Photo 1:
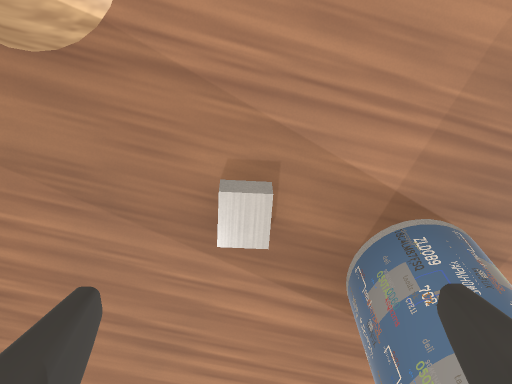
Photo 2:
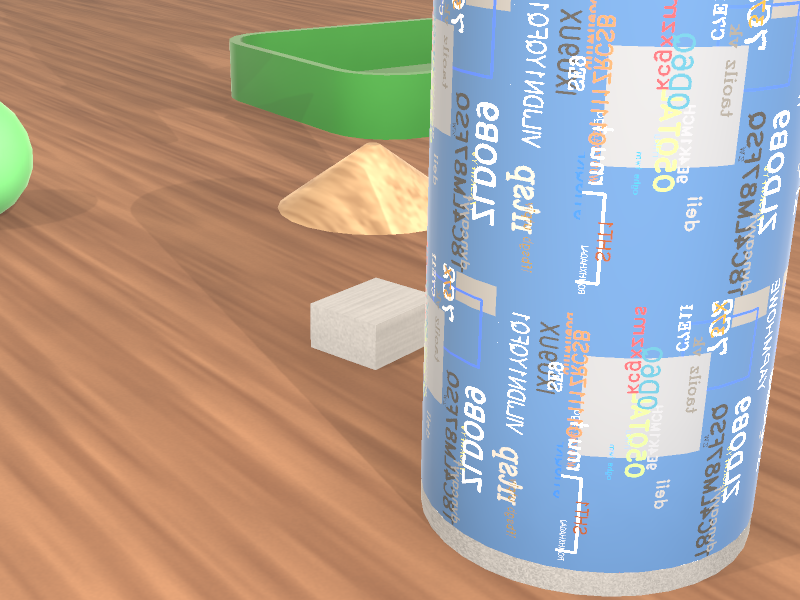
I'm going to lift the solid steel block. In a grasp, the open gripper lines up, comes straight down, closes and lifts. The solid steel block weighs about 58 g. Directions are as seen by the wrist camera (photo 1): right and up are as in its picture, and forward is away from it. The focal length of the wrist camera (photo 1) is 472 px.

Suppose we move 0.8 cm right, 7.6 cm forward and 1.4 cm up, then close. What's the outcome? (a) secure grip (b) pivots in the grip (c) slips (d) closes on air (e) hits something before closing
d

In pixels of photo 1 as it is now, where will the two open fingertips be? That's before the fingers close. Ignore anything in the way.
(185, 219) and (383, 218)

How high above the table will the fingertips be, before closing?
2.6 cm

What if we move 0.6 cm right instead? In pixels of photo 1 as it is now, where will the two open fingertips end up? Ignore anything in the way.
(126, 301) and (463, 297)

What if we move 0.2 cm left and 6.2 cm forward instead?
(152, 261) and (368, 260)

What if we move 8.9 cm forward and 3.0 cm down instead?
(171, 323) and (356, 321)

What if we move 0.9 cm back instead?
(87, 310) and (454, 307)

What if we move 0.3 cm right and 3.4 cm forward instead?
(147, 275) and (403, 272)

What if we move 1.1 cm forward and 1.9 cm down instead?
(115, 366) and (421, 362)
